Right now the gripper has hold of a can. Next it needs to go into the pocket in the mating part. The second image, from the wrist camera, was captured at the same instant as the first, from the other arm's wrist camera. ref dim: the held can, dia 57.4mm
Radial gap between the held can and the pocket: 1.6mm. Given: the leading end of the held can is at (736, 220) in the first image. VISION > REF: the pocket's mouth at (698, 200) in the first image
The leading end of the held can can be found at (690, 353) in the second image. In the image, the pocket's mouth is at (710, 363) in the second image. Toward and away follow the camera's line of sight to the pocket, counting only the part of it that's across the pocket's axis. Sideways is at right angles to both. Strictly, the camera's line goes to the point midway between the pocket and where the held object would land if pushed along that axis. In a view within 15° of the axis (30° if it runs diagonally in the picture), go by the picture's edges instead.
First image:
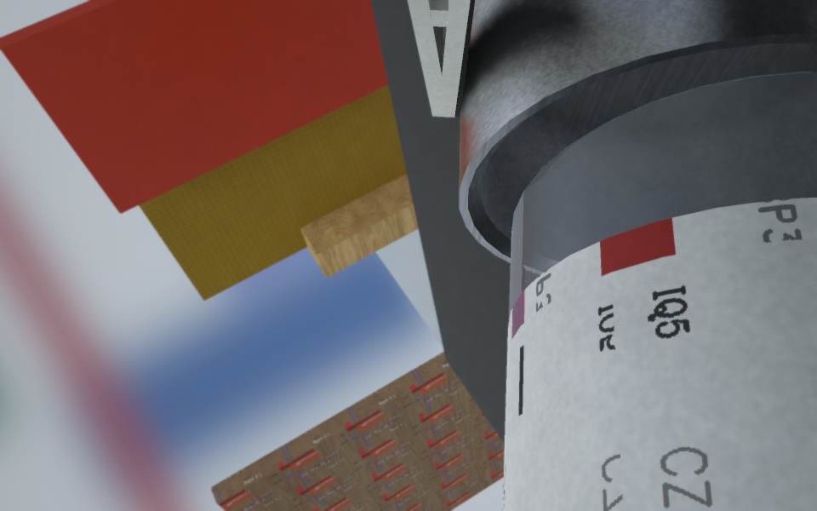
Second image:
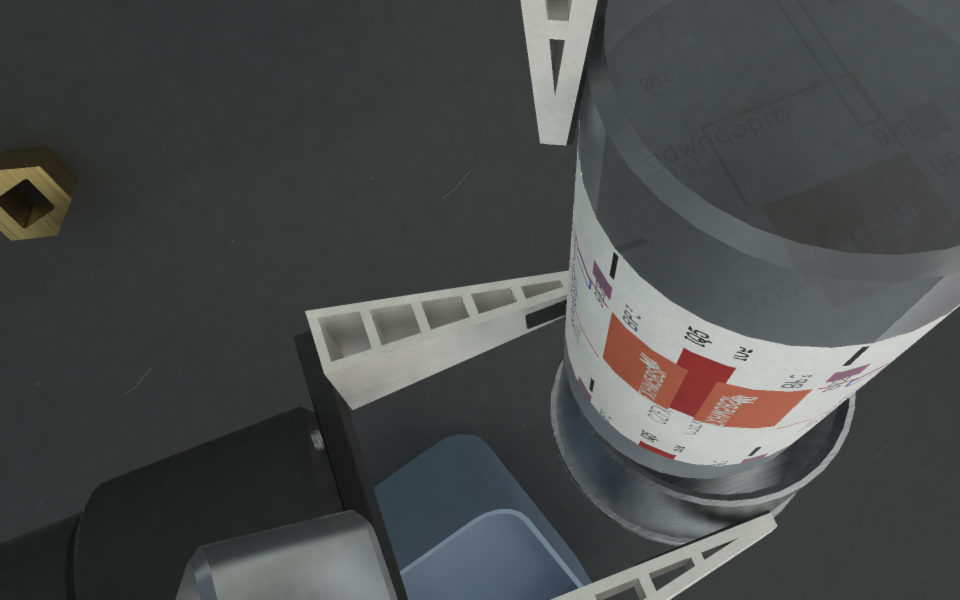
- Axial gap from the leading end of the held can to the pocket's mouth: 6 mm
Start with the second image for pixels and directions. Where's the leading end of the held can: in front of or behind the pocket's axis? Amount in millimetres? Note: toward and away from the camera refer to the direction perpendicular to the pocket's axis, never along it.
In front, 3 mm
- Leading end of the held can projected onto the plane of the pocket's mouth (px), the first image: (729, 180)
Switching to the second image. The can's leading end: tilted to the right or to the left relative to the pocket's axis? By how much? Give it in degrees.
0 degrees
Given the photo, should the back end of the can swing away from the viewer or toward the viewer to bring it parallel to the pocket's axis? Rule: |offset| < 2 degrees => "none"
Away
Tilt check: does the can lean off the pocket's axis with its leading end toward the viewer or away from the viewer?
Away
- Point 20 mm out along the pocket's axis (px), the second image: (732, 326)
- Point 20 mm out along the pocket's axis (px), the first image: (718, 338)
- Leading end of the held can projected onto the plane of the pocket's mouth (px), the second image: (684, 363)
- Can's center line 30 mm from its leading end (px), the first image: (772, 454)
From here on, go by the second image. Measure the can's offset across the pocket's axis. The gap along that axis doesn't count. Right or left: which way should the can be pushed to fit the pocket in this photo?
It should be pushed to the right.
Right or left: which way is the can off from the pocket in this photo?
It's off to the left.
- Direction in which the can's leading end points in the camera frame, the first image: [0.09, -0.87, 0.49]
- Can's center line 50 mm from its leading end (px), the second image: (737, 258)
